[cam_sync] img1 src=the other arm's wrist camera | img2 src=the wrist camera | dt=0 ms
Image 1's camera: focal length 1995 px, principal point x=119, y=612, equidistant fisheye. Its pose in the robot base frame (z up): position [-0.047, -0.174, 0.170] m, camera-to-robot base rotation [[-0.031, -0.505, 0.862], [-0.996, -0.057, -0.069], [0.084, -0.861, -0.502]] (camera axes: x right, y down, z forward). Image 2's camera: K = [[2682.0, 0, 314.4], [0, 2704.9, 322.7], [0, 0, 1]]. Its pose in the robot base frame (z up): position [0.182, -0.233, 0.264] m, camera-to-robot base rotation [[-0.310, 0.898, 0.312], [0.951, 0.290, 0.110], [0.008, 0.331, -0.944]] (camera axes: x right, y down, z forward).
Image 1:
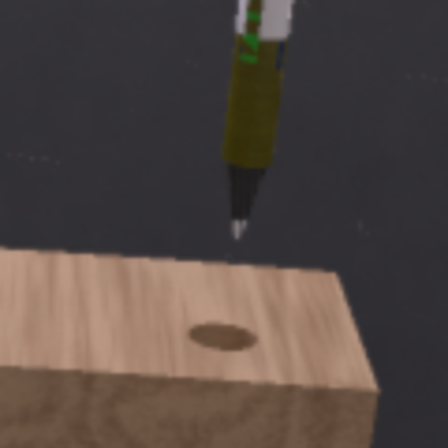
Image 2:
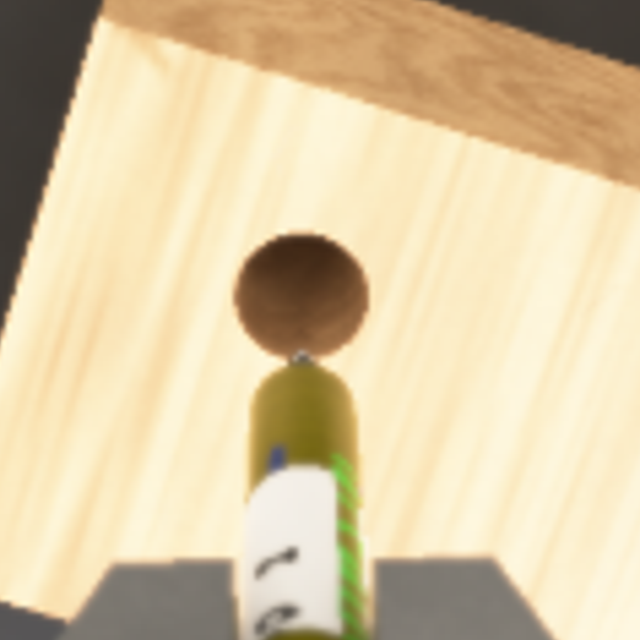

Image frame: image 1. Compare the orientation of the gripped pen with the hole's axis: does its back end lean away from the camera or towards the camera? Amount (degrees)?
0.9° towards
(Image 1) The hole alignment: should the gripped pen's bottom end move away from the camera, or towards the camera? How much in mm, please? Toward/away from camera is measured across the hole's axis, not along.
1 mm away
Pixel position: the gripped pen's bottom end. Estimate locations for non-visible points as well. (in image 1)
x=237, y=238
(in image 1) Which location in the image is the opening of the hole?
x=222, y=336
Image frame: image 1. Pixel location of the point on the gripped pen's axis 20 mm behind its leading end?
x=251, y=118
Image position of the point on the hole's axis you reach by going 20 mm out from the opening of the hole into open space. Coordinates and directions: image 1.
x=236, y=220
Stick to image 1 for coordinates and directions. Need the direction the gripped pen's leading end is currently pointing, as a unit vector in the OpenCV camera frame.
[-0.09, 0.85, 0.52]
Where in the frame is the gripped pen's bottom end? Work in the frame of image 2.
x=302, y=355
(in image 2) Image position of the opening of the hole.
x=301, y=297
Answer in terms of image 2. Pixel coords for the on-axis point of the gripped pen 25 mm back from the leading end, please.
x=303, y=473
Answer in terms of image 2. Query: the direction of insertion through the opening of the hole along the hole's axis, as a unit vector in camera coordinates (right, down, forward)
[-0.01, -0.33, 0.94]
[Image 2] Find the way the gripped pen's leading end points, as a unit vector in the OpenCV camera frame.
[-0.01, -0.31, 0.95]
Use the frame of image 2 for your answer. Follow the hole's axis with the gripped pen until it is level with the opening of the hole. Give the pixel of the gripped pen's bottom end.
x=301, y=284
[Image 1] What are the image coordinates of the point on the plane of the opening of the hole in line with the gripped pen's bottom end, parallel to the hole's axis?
x=225, y=339
